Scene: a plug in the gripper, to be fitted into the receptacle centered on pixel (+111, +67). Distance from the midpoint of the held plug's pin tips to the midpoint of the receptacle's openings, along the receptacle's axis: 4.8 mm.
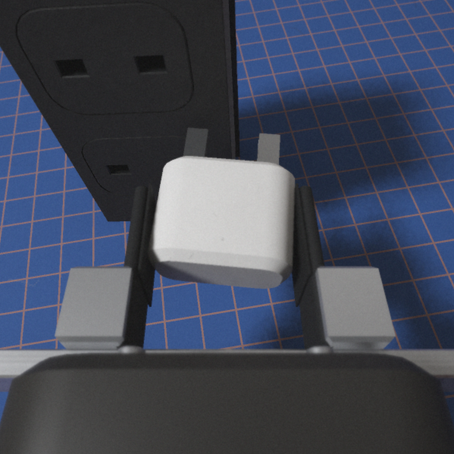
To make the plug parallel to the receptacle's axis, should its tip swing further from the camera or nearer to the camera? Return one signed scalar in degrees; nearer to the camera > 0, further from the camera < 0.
-5.2
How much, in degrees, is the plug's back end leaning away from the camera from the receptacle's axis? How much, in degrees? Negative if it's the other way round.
5.2
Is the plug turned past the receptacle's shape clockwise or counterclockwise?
clockwise
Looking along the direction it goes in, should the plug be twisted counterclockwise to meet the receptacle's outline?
Yes.
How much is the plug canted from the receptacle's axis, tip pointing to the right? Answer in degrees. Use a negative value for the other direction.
4.3
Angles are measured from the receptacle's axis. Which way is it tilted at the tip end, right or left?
right
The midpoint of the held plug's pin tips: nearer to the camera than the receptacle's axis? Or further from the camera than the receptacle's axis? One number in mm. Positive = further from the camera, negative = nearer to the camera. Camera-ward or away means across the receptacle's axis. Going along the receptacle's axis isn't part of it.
14.9
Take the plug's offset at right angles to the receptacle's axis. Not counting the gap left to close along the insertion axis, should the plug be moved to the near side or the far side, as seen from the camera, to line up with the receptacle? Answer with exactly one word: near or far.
near
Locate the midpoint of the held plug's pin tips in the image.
(233, 134)
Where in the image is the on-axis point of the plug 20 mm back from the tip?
(227, 189)
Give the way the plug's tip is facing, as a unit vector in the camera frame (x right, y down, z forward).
[0.10, -0.91, 0.41]
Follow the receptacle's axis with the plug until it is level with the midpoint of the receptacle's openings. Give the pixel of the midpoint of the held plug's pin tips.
(233, 122)
